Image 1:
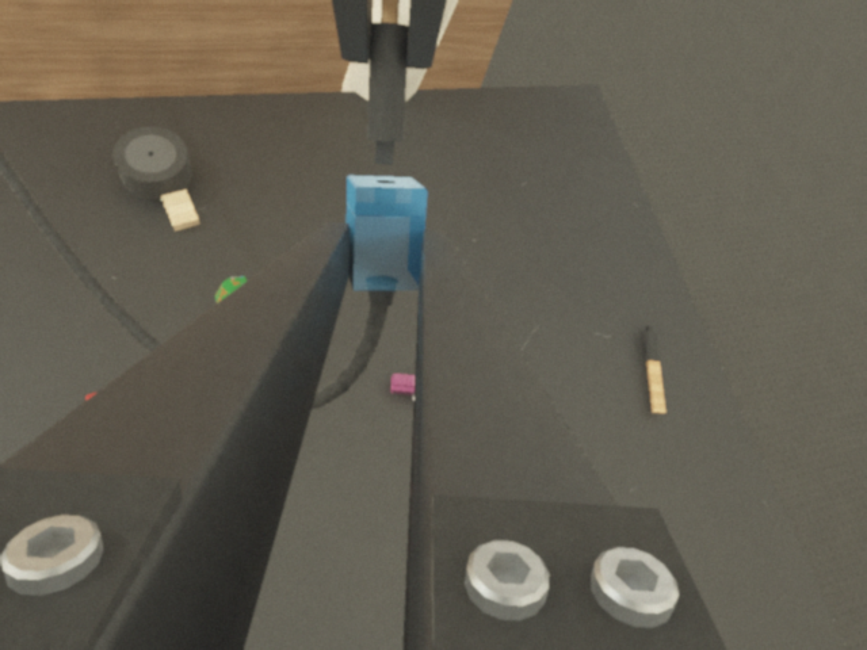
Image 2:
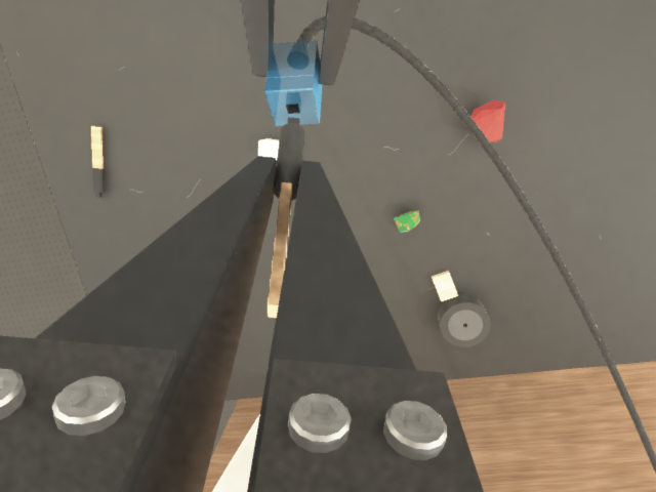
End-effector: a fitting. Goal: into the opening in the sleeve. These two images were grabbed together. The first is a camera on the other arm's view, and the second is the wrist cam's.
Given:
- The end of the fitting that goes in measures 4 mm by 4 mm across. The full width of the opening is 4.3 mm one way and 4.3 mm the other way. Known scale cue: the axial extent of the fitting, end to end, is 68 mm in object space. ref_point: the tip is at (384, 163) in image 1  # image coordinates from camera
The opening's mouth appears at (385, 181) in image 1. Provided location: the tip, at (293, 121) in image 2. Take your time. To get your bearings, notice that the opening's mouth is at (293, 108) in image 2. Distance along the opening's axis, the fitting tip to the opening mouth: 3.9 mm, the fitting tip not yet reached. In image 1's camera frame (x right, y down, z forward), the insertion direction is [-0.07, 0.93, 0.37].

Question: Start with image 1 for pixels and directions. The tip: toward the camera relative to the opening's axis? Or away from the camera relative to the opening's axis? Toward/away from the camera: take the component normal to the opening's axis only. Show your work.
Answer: Image 1: tip at (384, 163), opening at (385, 181)
Image 2: tip at (293, 121), opening at (293, 108)
Let g be the gap along the axis, d the offset away from image 1's camera, and s the offset to the right in image 1
s ≈ -0.5 mm
In image 1 it looks 4.1 mm out along the axis: 0.99 g + 0.15 d = 4.1
In image 2 it looks 4.1 mm out along the axis: 0.71 g + 0.71 d + 0.06 s = 4.1
Solving: g = 3.8 mm, d = 2.0 mm
So: away
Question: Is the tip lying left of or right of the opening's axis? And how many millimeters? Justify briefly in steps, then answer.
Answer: Tip at (384, 163), opening at (385, 181)
Gap along the axis ≈ 3.9 mm
Pushed straight in, it lands at (383, 180)
Its miss has a component of 2.3 px left
Scale that way ≈ 4.3 px/mm
Offset = 2.3 / 4.3 = 0.5 mm
So: left, 0.5 mm
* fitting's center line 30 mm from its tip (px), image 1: (389, 20)
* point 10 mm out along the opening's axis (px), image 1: (387, 136)
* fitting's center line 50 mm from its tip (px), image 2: (280, 251)
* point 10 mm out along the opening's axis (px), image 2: (290, 130)
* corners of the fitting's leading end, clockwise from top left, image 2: (288, 116), (299, 117), (299, 126), (287, 125)
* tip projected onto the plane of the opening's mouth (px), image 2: (294, 113)
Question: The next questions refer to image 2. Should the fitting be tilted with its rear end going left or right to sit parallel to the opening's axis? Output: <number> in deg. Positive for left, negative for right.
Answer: 0
